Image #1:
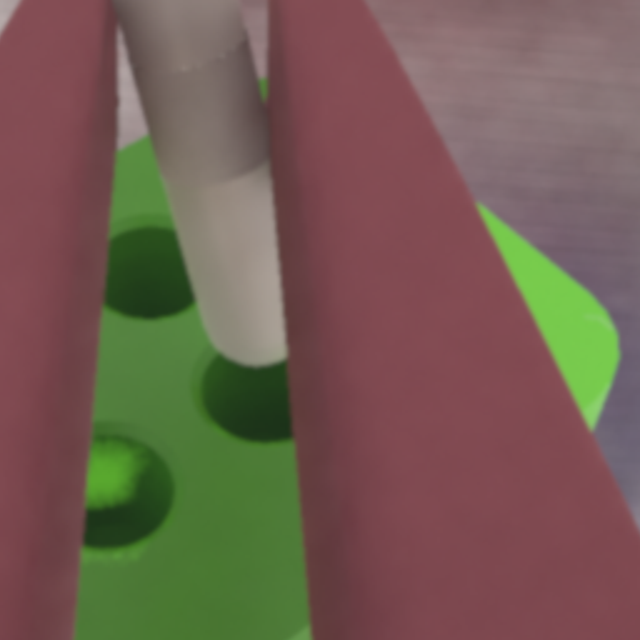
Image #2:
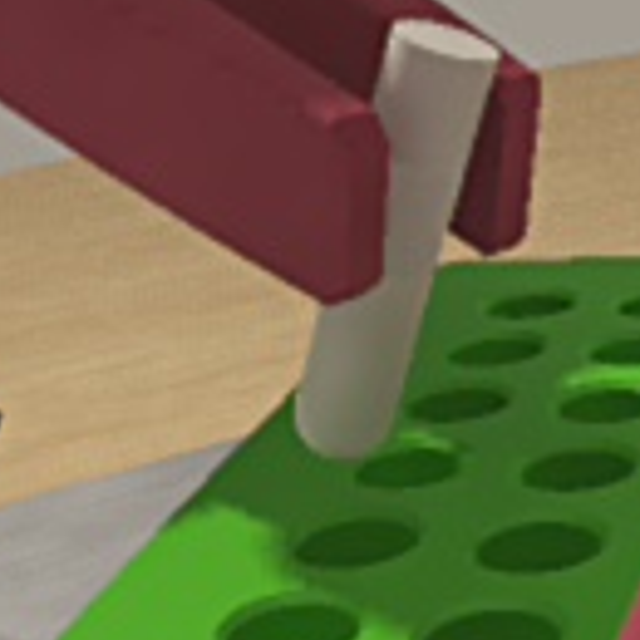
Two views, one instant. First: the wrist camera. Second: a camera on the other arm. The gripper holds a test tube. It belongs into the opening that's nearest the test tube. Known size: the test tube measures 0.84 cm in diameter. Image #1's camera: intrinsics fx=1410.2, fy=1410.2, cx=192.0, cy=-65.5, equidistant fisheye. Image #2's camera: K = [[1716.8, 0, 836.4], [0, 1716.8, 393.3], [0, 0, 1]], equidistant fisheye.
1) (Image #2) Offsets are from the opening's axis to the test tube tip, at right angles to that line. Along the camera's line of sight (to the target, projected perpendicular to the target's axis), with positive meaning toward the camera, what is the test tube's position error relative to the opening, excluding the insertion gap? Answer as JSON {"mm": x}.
{"mm": -2}
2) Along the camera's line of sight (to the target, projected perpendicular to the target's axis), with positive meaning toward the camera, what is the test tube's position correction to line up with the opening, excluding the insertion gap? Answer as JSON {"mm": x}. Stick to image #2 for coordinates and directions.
{"mm": 2}
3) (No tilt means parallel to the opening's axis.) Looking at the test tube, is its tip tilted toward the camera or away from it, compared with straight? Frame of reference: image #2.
away
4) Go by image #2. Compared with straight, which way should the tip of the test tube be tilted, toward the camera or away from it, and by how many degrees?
Toward the camera, 8.7°
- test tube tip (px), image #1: (267, 352)
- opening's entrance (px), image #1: (265, 383)
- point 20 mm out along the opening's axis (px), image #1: (273, 229)
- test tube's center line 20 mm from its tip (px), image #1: (210, 134)
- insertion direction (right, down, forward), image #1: [0.01, 0.79, 0.61]
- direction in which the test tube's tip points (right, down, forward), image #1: [0.23, 0.91, 0.34]
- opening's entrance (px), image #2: (355, 536)
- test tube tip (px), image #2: (333, 451)
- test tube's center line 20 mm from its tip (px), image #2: (390, 235)
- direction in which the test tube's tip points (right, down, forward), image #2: [-0.34, 0.87, 0.36]
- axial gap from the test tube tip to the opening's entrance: 7 mm
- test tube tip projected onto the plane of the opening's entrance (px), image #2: (344, 529)
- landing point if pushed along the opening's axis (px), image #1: (264, 402)
